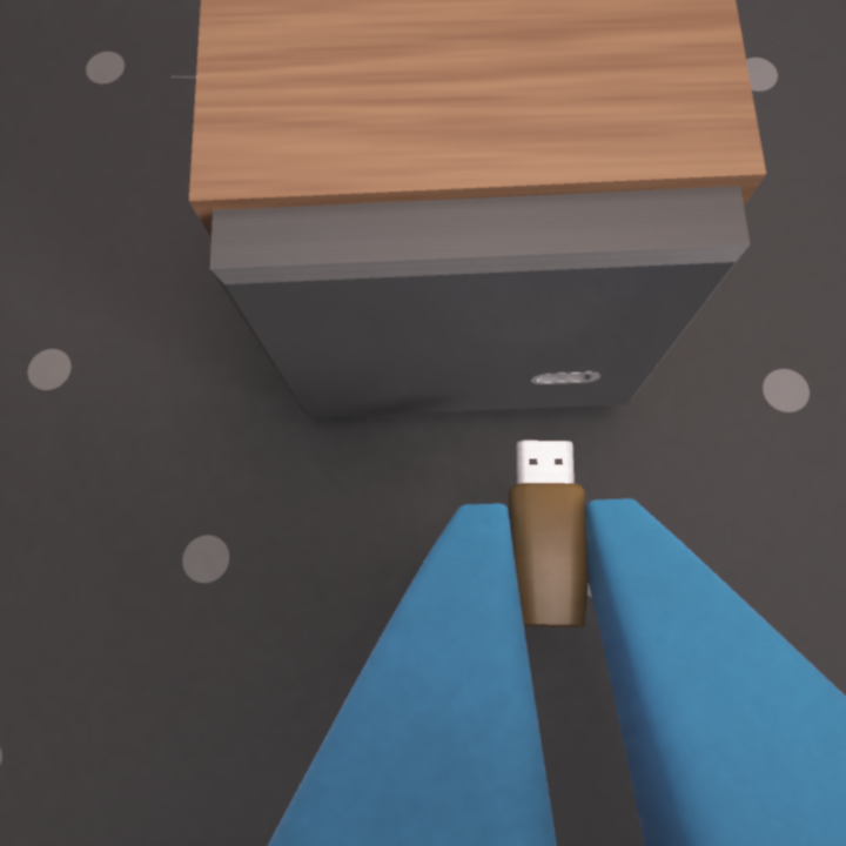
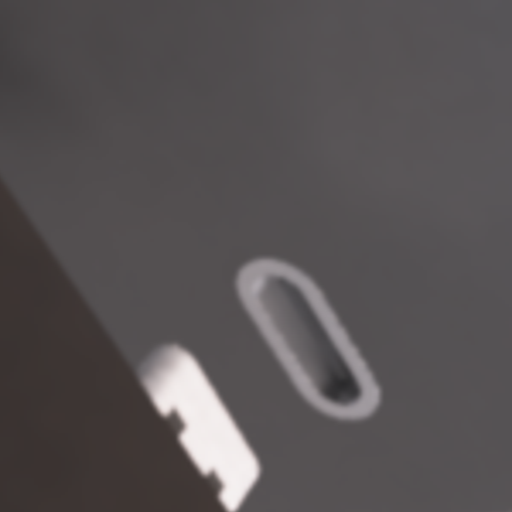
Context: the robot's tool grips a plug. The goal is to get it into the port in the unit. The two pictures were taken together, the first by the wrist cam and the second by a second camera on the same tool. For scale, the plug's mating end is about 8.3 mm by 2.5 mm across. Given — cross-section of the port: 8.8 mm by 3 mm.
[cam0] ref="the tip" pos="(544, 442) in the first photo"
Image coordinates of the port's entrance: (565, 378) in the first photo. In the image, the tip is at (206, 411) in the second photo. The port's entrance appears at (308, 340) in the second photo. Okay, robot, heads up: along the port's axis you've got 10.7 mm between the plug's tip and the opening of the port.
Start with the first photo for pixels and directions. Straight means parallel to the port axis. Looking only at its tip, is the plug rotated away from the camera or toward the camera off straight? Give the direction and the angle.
Away from the camera, 3°
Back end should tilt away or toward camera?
away
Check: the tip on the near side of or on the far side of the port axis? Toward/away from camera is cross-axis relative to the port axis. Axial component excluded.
near side
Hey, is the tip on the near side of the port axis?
yes
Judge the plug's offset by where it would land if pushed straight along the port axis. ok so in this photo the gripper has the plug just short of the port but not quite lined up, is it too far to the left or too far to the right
too far to the left
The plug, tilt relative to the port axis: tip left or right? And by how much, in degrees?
2 deg right
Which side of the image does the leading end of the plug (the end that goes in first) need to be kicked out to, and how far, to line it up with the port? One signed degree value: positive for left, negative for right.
2°
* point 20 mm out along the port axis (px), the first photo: (576, 506)
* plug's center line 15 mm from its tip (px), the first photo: (547, 543)
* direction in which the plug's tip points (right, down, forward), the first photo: [0.02, -0.95, 0.31]
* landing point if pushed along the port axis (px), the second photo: (303, 267)
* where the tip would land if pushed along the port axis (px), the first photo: (538, 374)
